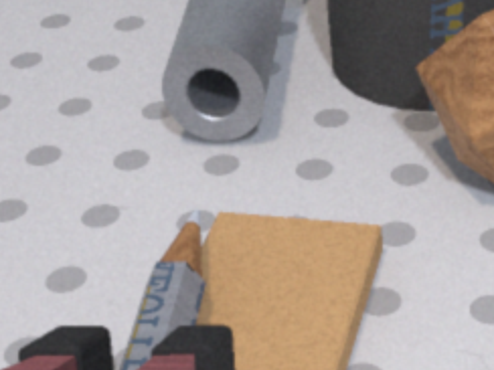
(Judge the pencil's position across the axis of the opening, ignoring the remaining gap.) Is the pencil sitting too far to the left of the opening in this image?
No
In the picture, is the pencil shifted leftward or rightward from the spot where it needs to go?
It's shifted rightward.
